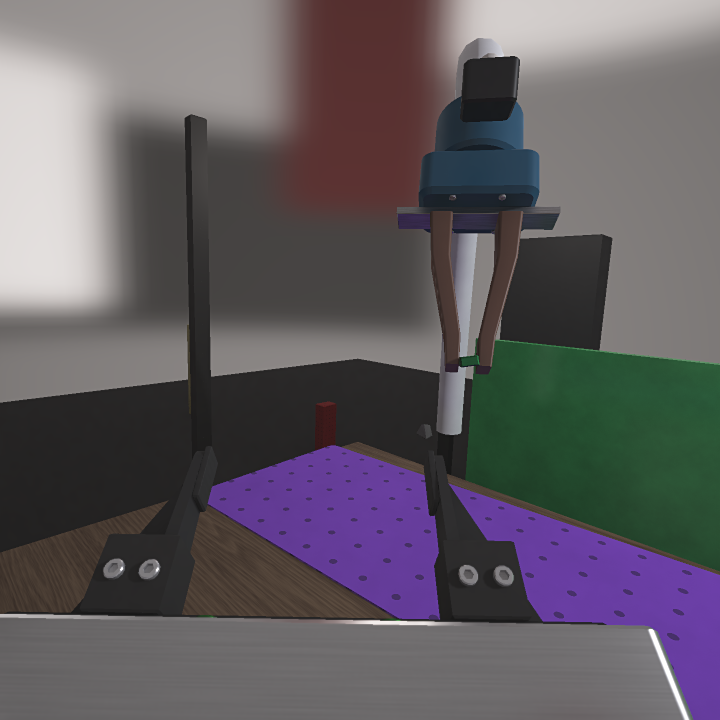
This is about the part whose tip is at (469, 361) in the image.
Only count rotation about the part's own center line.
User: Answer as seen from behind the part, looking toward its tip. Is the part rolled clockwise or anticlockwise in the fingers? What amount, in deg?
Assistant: 12 degrees clockwise
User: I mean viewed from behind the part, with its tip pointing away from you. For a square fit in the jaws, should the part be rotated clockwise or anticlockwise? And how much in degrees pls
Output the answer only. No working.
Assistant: 12 degrees anticlockwise
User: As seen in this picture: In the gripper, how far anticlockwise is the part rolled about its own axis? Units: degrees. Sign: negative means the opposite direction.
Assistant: 12
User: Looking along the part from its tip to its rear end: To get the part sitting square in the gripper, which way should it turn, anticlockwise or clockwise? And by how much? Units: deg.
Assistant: 12 degrees clockwise
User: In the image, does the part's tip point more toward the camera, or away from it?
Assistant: toward
